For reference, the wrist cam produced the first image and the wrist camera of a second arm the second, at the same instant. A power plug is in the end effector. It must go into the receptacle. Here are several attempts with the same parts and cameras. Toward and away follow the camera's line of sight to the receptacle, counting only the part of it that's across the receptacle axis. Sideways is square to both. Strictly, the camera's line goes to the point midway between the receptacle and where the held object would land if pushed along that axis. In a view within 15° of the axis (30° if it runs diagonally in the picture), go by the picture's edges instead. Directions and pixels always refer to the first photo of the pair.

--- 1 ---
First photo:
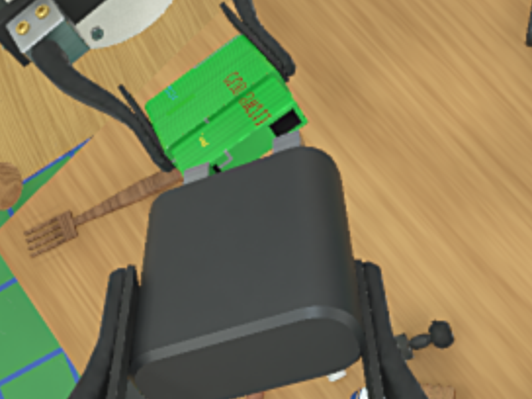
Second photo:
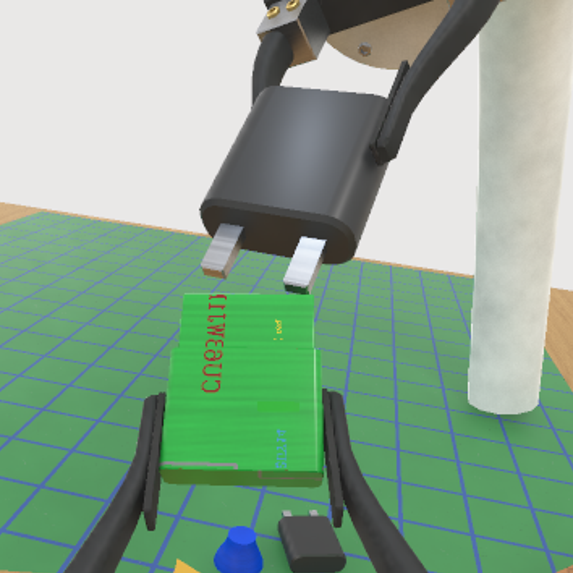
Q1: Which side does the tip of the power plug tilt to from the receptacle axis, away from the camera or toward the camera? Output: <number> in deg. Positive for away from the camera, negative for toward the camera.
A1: -0.3

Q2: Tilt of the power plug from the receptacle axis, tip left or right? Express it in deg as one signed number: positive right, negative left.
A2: 18.6

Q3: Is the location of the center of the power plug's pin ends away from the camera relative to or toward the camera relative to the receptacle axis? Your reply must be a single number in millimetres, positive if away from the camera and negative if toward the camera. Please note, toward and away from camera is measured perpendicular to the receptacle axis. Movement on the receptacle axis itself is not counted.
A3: -2.3

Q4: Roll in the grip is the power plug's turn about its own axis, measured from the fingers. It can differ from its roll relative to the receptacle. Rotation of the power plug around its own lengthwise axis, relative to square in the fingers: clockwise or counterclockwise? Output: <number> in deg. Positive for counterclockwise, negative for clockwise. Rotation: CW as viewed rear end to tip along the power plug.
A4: 21.1

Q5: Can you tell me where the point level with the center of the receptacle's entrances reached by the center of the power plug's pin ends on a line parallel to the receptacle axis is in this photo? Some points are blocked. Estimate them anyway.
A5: [238, 147]

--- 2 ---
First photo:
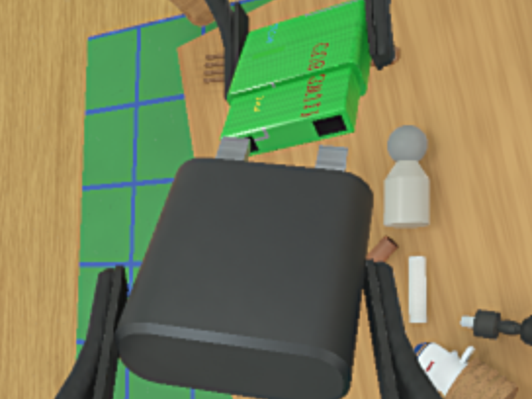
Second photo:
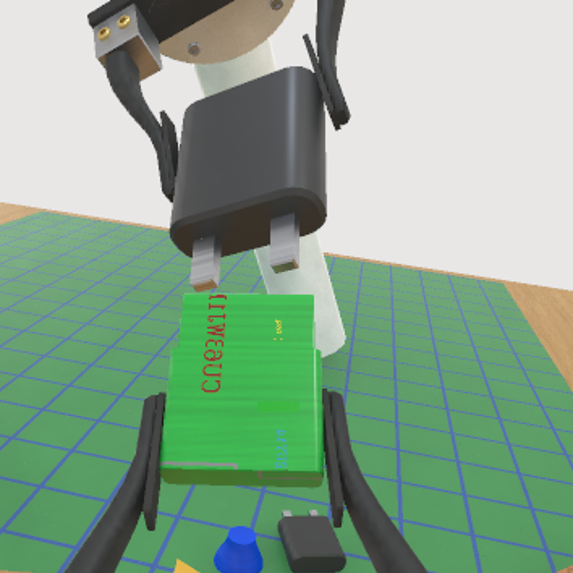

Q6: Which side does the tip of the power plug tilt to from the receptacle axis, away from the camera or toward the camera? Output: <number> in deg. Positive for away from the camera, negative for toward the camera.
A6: 0.2

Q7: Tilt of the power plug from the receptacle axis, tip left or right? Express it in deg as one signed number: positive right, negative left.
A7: 0.5

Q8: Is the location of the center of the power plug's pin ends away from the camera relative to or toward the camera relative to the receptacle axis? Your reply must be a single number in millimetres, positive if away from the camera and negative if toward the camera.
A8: -2.1

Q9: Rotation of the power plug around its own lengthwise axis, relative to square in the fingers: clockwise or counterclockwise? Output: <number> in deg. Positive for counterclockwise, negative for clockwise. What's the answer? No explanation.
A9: 0.3

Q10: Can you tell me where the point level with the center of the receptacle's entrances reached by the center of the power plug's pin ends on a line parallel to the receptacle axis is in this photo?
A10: [288, 129]

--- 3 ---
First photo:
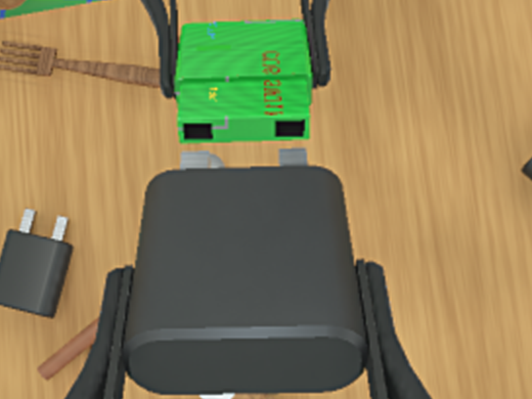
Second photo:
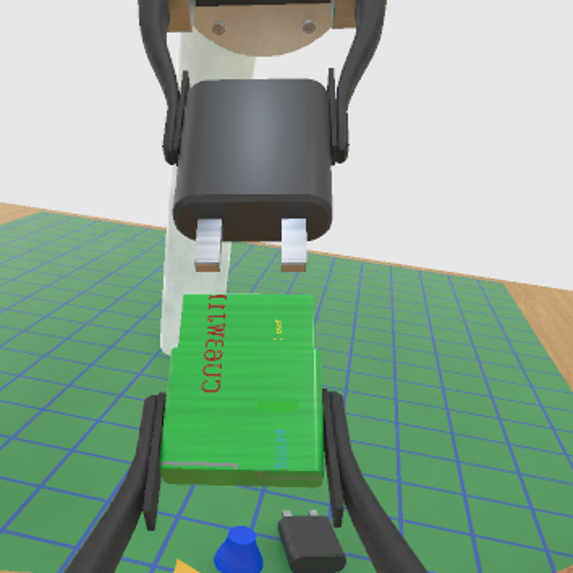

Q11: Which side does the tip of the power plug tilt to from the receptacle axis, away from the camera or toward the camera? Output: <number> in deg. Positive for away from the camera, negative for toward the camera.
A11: 0.0

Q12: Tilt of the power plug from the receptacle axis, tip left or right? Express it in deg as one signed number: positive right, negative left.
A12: 0.0

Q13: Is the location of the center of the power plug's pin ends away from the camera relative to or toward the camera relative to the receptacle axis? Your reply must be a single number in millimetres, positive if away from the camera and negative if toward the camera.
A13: 0.0

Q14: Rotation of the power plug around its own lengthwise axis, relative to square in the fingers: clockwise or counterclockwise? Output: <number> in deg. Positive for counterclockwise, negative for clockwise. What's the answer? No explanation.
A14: 0.0

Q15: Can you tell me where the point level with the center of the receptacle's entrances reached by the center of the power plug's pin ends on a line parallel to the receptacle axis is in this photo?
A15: [243, 130]

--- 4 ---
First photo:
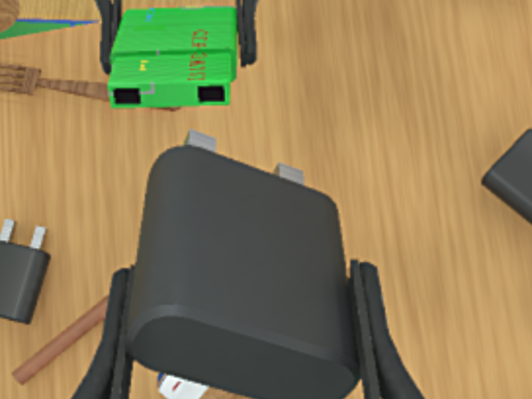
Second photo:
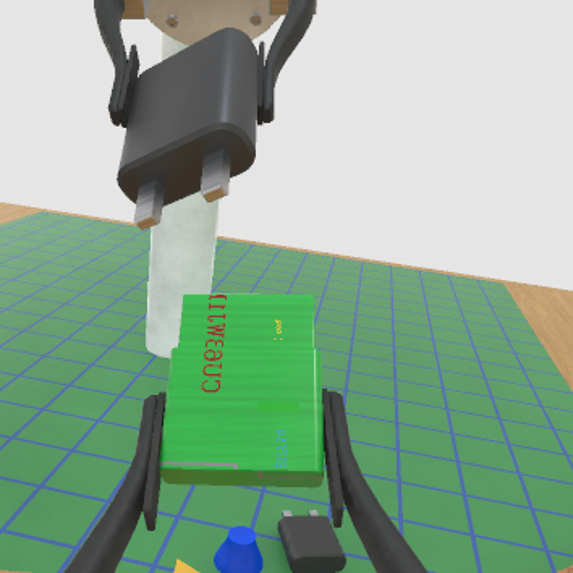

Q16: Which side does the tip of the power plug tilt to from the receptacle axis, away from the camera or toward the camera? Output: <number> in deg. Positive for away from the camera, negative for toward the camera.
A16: -3.6

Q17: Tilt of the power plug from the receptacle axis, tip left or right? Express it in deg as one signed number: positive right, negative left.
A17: -1.0

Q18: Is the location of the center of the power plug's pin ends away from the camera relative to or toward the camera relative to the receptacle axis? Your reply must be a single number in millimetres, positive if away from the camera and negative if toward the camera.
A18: -2.8

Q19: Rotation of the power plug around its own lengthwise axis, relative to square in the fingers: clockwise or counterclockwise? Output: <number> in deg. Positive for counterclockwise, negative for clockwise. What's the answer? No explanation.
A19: -26.6

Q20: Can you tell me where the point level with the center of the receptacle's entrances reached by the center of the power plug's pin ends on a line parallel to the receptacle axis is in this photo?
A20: [245, 93]

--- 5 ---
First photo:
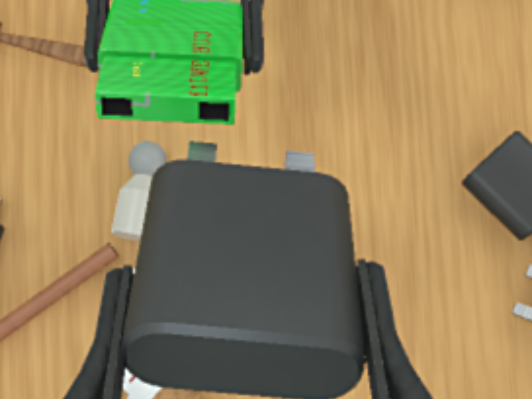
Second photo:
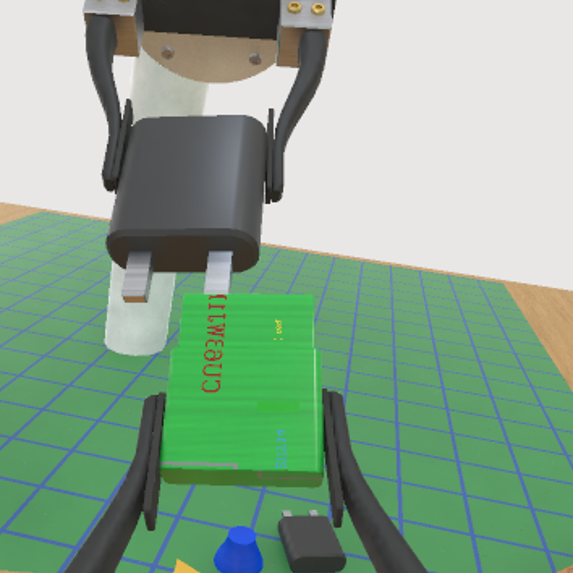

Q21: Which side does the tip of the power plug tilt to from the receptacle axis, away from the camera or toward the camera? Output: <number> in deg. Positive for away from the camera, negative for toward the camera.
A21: -1.2

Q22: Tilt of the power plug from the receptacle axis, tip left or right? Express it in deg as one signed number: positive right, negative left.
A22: 1.8

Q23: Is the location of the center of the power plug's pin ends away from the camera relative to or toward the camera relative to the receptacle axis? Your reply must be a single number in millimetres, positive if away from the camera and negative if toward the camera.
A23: 6.7

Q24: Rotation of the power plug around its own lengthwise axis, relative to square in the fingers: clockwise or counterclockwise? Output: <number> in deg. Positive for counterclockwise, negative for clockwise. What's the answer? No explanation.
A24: -7.8

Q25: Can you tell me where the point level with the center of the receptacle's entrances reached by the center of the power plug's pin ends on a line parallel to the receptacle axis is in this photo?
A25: [250, 139]

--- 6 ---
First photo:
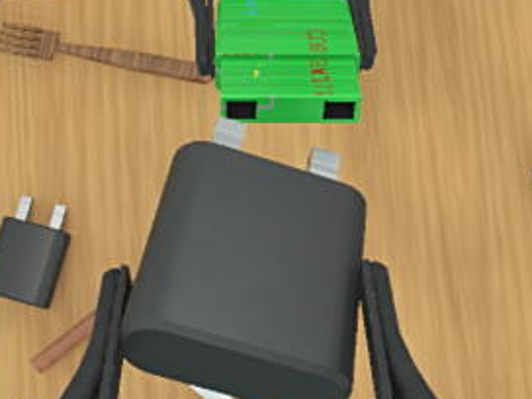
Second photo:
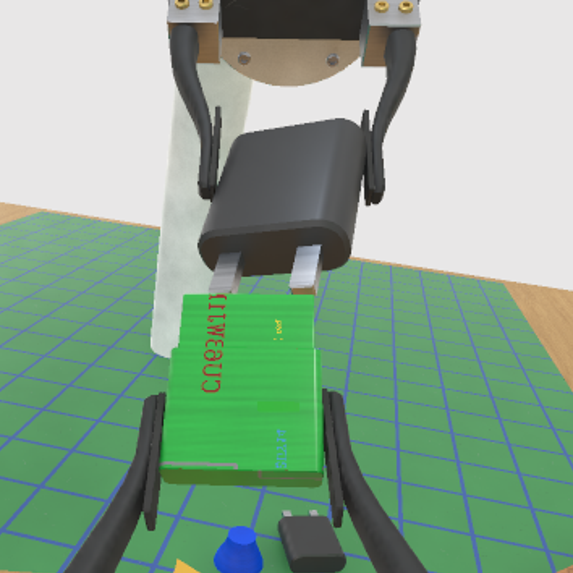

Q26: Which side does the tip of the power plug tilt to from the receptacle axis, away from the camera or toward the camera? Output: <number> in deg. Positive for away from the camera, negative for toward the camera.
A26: -6.2

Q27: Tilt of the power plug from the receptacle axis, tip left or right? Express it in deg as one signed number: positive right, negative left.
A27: 9.7

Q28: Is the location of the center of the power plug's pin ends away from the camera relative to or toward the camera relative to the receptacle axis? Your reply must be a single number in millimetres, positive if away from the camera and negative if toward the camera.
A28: 4.0

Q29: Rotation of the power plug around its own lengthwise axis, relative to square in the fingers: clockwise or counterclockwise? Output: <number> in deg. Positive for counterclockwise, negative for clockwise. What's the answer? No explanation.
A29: -17.2

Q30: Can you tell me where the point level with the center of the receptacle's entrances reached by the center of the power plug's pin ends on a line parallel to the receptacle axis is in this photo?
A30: [276, 126]
